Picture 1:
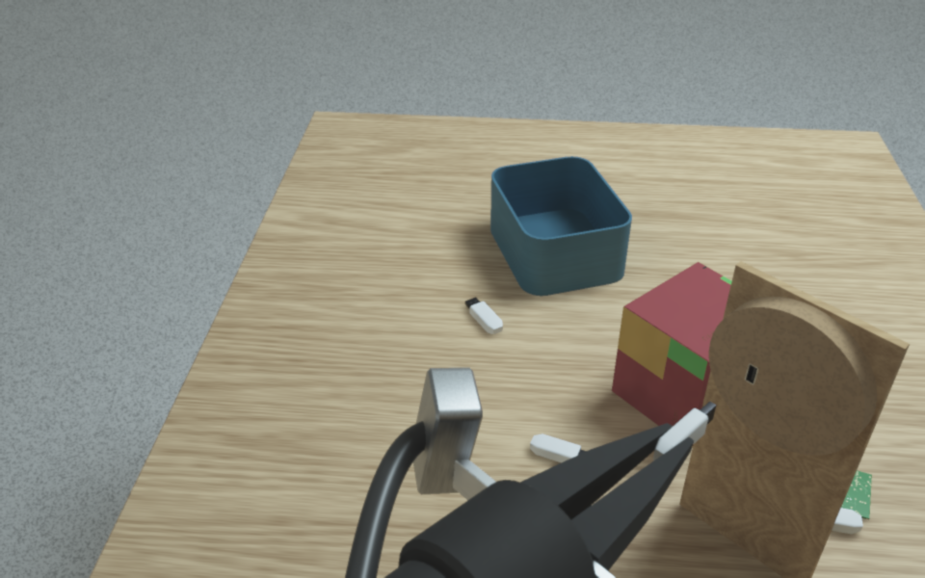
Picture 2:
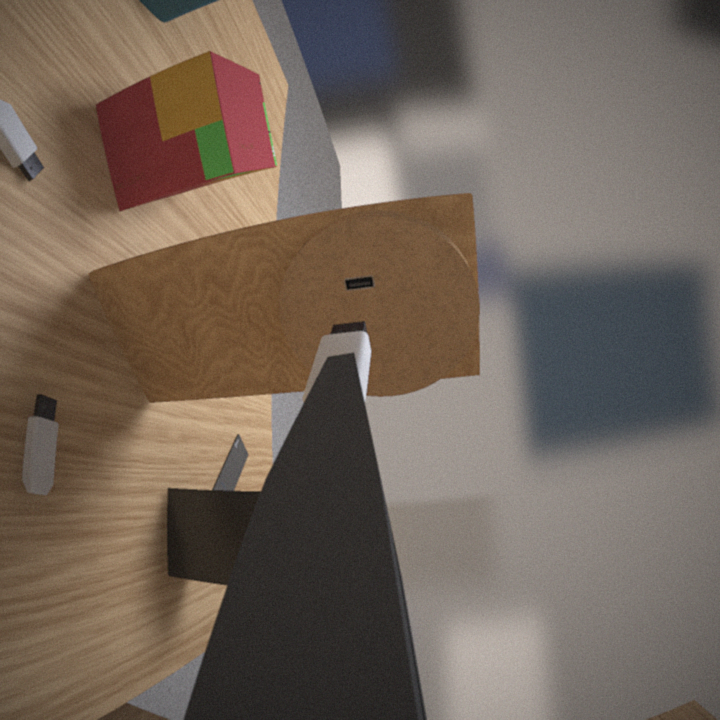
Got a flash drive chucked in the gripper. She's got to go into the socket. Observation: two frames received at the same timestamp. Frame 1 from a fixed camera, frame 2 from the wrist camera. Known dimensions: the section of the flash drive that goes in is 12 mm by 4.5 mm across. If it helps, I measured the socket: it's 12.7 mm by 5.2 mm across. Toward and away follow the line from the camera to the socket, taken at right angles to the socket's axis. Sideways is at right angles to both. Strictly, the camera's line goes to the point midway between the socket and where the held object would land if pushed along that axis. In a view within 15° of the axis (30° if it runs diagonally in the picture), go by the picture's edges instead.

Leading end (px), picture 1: [711, 410]
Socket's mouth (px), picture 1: [751, 374]
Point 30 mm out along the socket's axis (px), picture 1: [722, 399]
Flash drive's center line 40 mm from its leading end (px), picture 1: [669, 448]
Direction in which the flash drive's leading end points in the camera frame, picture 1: [0.72, -0.44, 0.53]
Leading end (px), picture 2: [349, 327]
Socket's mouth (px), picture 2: [359, 283]
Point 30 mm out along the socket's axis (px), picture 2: [353, 312]
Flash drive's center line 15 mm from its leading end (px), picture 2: [345, 349]
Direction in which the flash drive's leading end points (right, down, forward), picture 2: [0.08, -0.55, 0.83]
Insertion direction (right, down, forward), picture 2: [0.08, -0.55, 0.83]
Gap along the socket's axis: 42 mm
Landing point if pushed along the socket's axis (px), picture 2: [359, 283]
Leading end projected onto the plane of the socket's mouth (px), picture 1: [751, 374]
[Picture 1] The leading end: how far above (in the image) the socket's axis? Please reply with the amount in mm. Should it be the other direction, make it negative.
0
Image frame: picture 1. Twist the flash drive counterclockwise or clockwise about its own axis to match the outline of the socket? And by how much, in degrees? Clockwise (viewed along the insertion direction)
0°
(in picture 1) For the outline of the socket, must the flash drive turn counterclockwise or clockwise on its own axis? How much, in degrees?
0°
